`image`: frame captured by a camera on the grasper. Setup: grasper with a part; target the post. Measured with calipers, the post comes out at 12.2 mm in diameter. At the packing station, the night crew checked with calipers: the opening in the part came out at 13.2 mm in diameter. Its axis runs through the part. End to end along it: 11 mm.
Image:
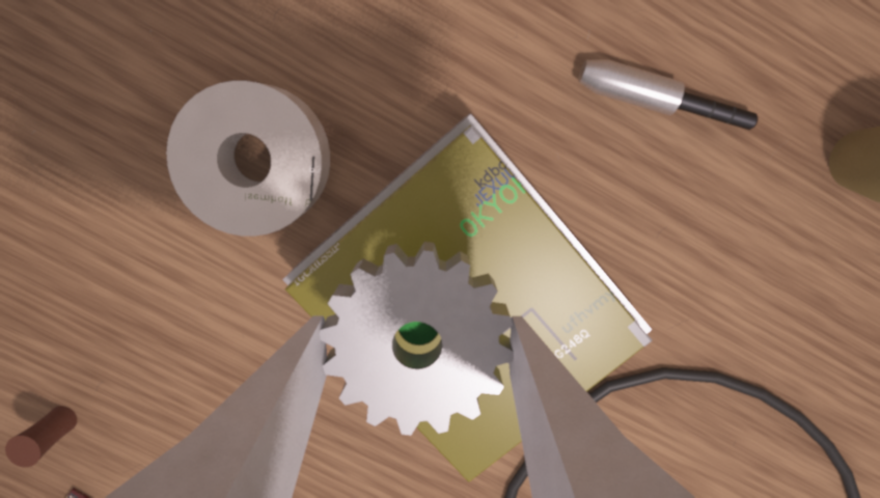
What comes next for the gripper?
It's lined up and straight, so guide it straight on.
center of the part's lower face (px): (418, 331)
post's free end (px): (418, 325)
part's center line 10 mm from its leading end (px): (417, 344)
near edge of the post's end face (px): (420, 304)
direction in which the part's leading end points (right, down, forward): [0.00, -0.21, 0.98]
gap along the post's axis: 5 mm
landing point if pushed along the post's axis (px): (418, 325)
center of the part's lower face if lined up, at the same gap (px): (418, 330)
